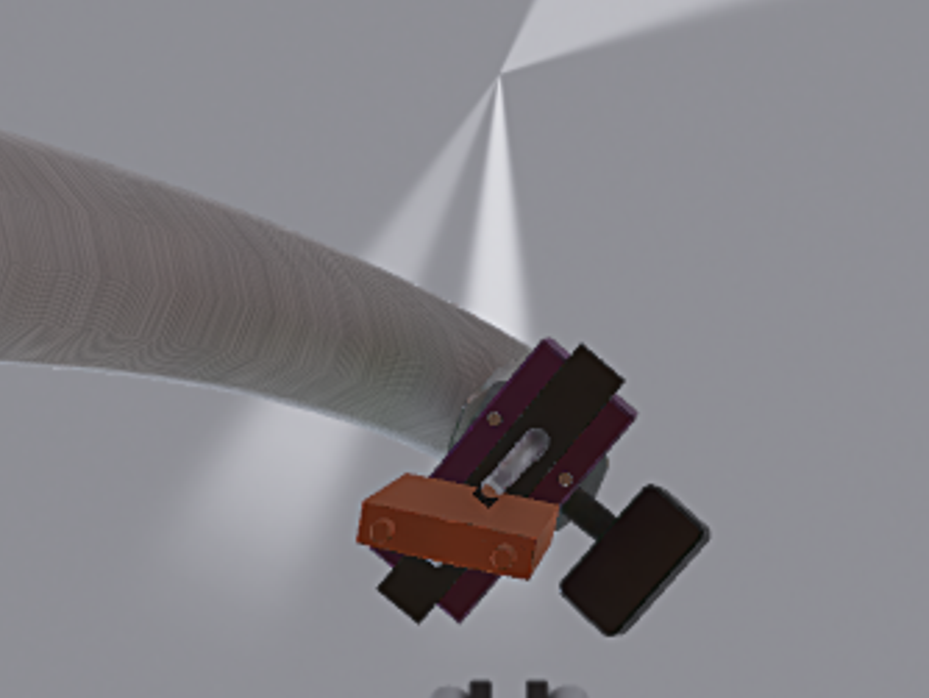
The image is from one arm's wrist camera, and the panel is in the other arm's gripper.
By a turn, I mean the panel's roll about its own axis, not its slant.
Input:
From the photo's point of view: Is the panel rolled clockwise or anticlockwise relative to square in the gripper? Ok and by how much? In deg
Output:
29° anticlockwise
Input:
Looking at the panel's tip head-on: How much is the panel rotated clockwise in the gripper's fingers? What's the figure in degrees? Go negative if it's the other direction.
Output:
-29
